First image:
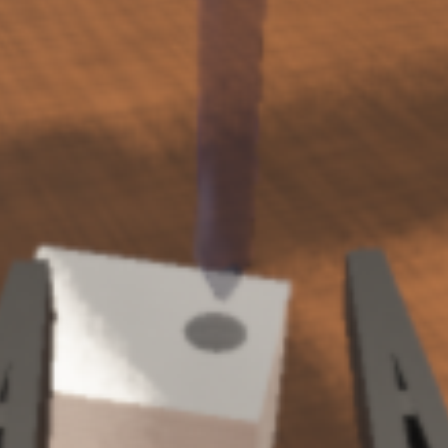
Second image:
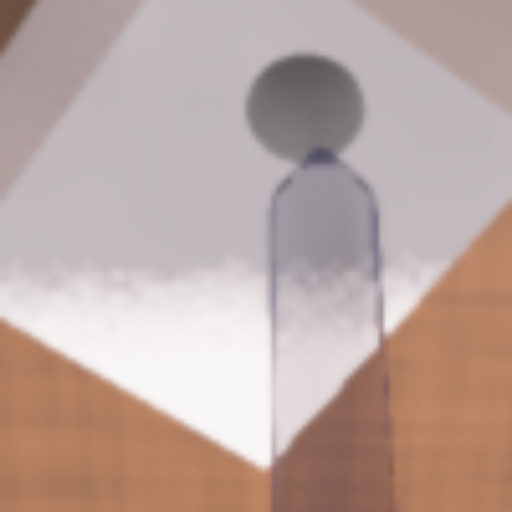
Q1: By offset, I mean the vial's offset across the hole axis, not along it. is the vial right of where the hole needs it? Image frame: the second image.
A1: yes

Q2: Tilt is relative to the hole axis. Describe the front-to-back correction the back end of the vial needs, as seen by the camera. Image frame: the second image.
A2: Leaning toward the camera
